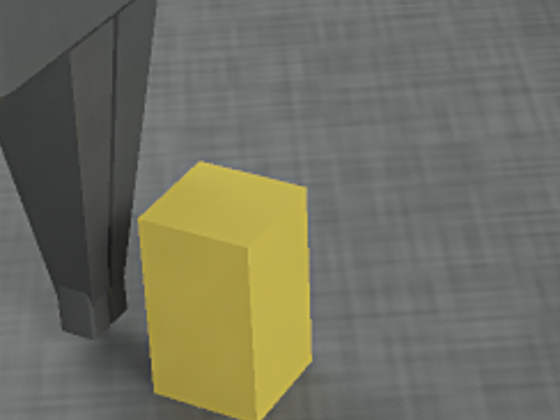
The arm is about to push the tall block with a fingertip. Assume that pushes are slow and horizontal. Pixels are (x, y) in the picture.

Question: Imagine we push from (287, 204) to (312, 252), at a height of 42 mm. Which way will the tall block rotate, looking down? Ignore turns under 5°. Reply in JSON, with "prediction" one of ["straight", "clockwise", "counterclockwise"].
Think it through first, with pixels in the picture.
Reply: In the picture, it goes mostly down.
The center of mass is at (228, 292). Projected to the push's height, it's at (226, 259).
The push's line passes right of the center of mass.
Pushing down, right of the center of mass, turns it clockwise.
Answer: {"prediction": "clockwise"}
